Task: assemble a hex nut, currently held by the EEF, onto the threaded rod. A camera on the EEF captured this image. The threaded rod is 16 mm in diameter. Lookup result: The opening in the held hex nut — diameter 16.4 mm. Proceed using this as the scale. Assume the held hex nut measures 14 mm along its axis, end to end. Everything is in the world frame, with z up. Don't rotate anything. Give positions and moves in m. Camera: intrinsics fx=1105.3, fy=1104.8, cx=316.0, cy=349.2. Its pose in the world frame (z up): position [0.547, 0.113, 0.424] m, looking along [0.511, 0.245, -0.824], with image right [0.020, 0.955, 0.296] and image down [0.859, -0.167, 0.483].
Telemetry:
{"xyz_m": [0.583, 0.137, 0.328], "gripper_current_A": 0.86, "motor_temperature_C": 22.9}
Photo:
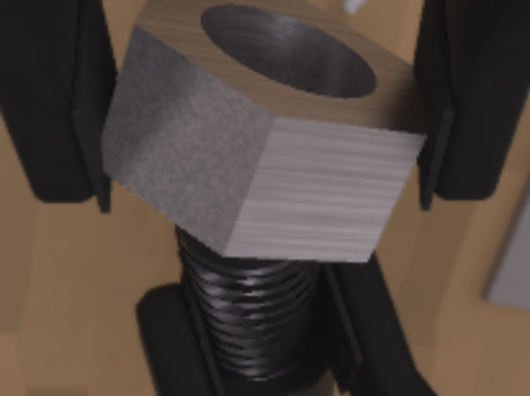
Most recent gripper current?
0.86 A
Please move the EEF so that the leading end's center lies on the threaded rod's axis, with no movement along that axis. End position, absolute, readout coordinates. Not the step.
[0.581, 0.138, 0.324]
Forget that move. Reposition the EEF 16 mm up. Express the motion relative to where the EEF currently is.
[0.000, 0.000, 0.016]
